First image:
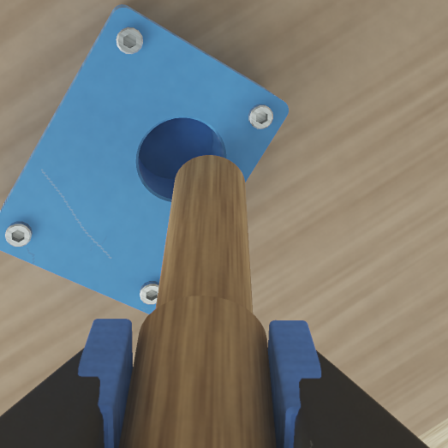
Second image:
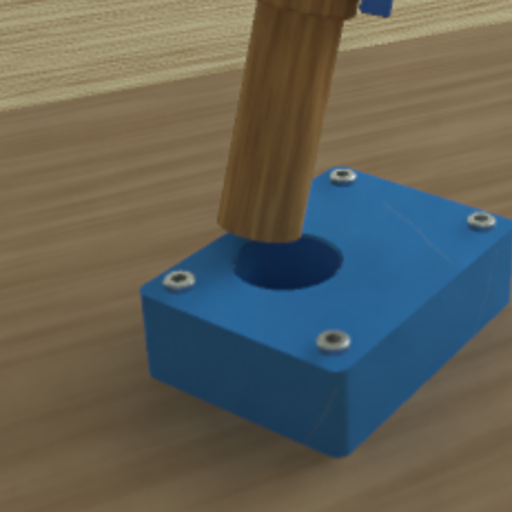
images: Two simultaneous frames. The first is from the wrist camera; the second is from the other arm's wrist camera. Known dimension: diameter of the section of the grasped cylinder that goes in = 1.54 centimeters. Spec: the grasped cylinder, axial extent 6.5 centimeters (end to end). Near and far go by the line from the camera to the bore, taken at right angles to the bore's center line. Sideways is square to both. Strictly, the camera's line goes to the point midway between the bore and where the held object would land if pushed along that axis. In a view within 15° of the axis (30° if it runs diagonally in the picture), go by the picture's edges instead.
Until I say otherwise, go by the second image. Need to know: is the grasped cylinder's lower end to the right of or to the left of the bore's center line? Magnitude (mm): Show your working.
Tip at (259, 227), bore at (287, 260)
Gap along the axis ≈ 4.0 mm
Pushed straight in, it lands at (260, 246)
Its miss has a component of 26.5 px left
Scale that way ≈ 5.54 px/mm
Offset = 26.5 / 5.54 = 4.8 mm
=> left, 4.8 mm

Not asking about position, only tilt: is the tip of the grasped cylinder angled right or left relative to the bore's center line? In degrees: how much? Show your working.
Tip at (259, 227)
30 mm back along its center line: (289, 68)
If it were straight, that would be at (250, 74)
The difference has a component of 39.2 px right
At about 5.83 px/mm, that's 39.2 / 5.83 = 6.7 mm
Its rear end leans asin(6.7 / 30) = 13° that way, so its tip points left
=> left, 13°

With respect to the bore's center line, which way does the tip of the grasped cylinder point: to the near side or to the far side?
near side

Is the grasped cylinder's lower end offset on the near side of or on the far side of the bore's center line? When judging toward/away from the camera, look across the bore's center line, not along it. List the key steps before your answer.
The second image: tip at (259, 227), bore at (287, 260)
The first image: tip at (209, 185), bore at (181, 160)
Let g be the gap along the axis, d the offset away from the second image's camera, and s the offset to the right in the second image
s ≈ -4.8 mm
In the second image it looks 6.3 mm out along the axis: 0.86 g + 0.52 d + 0.01 s = 6.3
In the first image it looks 7.4 mm out along the axis: 0.34 g + 0.93 d - 0.17 s = 7.4
Solving: g = 4.0 mm, d = 5.6 mm
=> far side
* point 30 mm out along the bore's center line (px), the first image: (203, 216)
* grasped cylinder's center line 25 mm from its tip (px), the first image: (206, 265)
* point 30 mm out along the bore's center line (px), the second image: (281, 108)
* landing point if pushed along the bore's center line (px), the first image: (206, 179)
